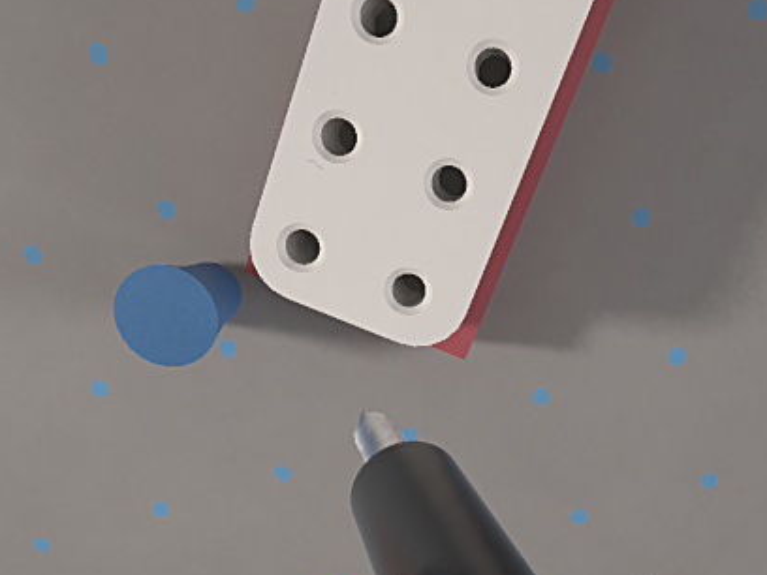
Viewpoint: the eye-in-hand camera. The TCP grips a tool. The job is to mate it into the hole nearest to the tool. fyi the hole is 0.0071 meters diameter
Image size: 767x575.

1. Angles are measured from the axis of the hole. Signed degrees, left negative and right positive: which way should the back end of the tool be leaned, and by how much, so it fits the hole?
-19.7°
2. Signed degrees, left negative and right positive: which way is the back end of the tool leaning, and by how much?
+19.7°
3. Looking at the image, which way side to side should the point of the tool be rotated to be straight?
Right
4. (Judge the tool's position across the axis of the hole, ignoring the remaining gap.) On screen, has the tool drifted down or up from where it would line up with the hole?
Down
